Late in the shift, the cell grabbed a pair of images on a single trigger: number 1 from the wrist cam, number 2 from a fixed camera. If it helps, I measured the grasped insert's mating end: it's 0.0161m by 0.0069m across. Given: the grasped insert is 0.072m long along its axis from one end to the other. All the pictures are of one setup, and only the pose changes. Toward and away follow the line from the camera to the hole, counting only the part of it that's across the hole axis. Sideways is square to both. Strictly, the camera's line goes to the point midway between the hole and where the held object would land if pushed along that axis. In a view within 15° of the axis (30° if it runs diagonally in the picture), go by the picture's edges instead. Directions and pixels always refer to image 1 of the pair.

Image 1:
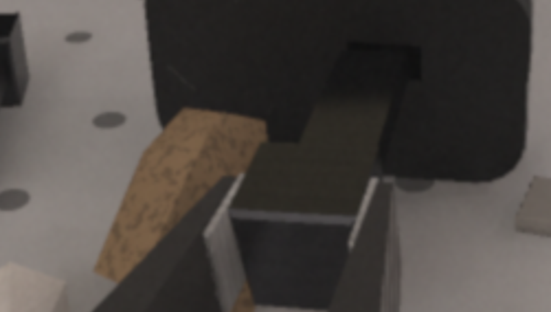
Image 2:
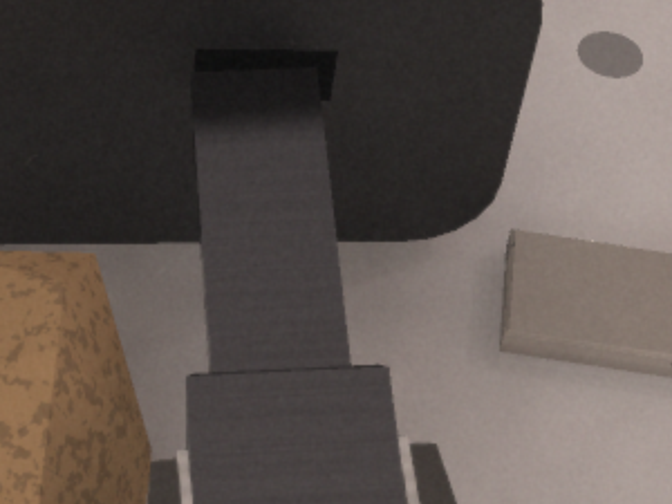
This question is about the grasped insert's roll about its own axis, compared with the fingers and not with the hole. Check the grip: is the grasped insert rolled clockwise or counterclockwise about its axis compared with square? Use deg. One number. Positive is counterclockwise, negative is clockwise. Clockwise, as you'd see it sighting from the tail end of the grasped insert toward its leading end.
0.1
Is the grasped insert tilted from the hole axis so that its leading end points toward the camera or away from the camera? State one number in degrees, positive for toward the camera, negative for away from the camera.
4.5
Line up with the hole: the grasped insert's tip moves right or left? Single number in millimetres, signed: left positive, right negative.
-1.7
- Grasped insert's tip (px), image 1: (375,63)

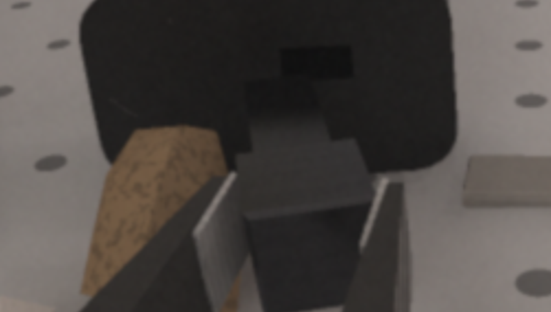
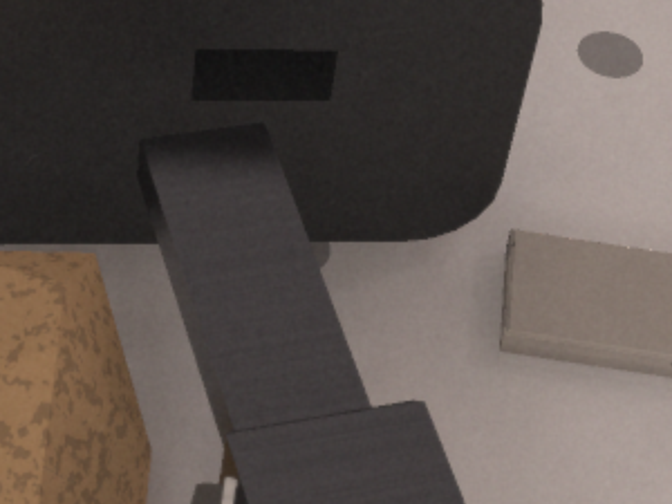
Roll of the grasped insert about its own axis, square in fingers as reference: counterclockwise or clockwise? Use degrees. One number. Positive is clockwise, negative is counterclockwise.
0.5
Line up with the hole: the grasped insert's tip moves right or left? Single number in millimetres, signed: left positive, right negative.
-8.1
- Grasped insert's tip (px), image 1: (278,90)

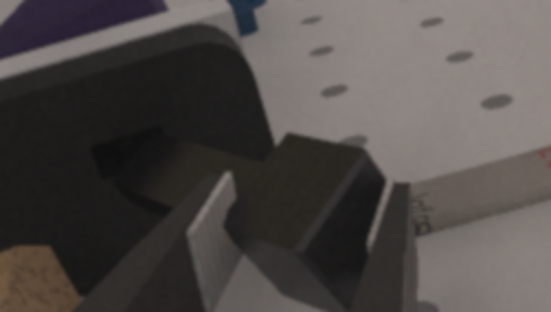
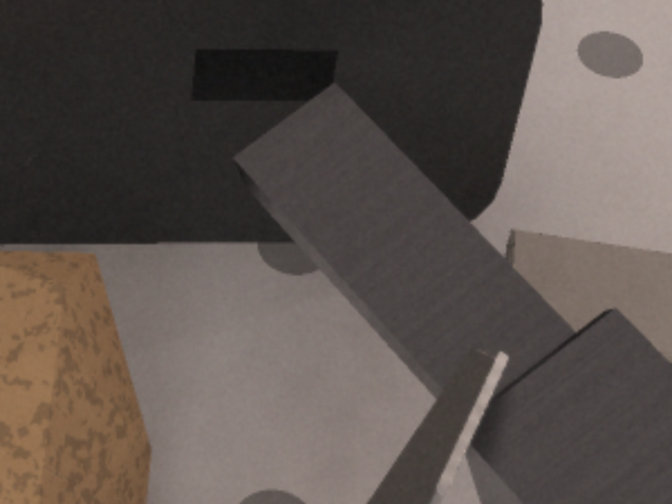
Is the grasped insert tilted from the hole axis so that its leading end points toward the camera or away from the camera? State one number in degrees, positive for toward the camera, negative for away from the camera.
-6.6
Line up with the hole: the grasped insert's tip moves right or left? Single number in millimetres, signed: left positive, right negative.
2.2
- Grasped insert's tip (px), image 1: (142,167)

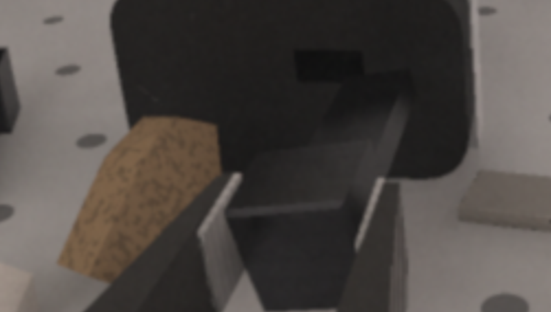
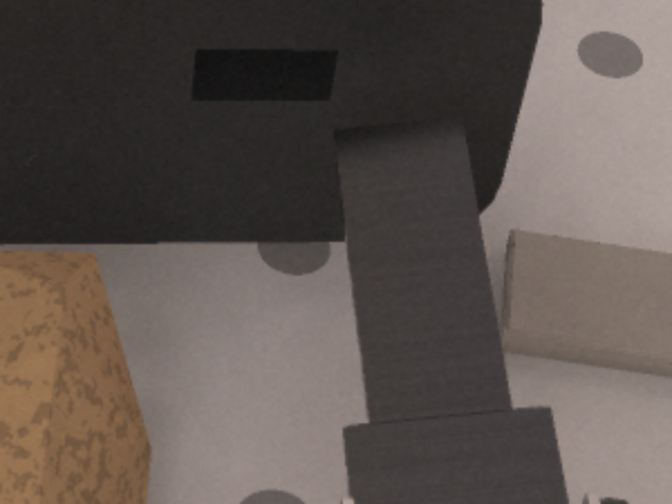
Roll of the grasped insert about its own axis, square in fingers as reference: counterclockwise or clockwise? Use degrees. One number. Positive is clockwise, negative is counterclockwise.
-9.5
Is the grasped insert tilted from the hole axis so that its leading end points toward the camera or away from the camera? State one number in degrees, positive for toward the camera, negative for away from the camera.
1.4
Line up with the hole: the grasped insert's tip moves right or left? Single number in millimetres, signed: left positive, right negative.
13.6
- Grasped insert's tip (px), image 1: (381,85)

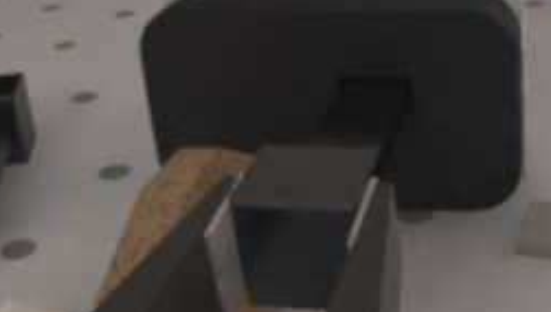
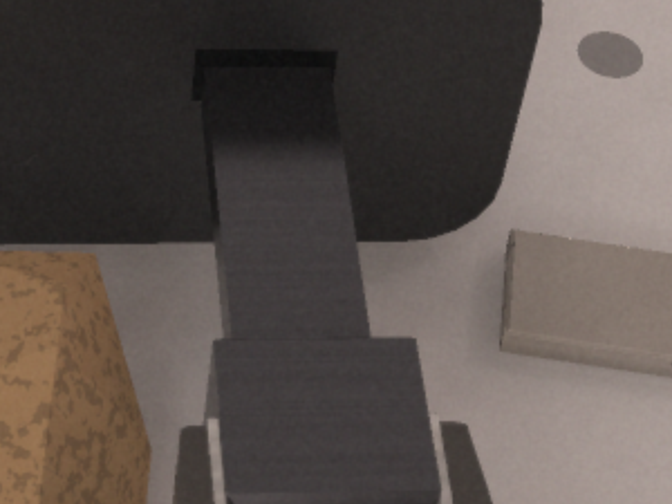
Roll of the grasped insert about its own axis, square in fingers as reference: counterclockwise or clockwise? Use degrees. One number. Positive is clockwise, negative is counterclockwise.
0.1
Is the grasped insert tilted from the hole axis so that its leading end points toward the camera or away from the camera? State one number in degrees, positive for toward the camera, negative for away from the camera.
-0.1
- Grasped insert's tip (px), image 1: (374,97)

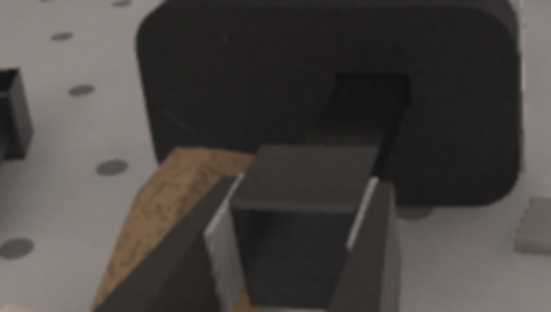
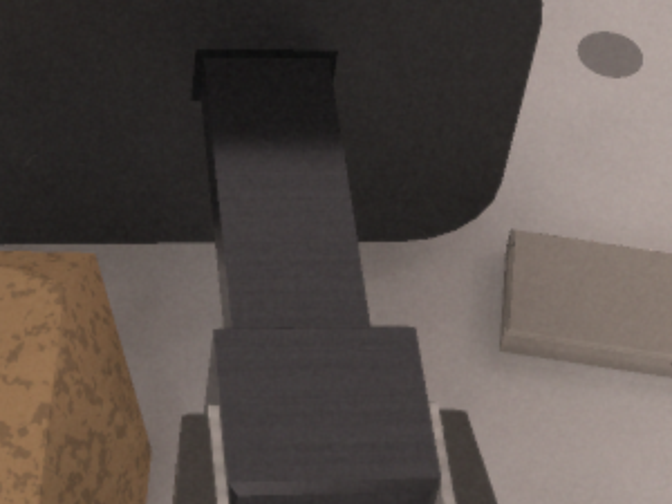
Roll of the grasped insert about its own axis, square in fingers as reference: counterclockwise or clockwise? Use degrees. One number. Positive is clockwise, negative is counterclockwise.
0.0
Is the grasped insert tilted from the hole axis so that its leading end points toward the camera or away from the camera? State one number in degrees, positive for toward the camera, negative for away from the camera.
0.0
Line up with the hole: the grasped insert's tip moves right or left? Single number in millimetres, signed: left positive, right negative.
0.0
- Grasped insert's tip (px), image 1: (373,91)
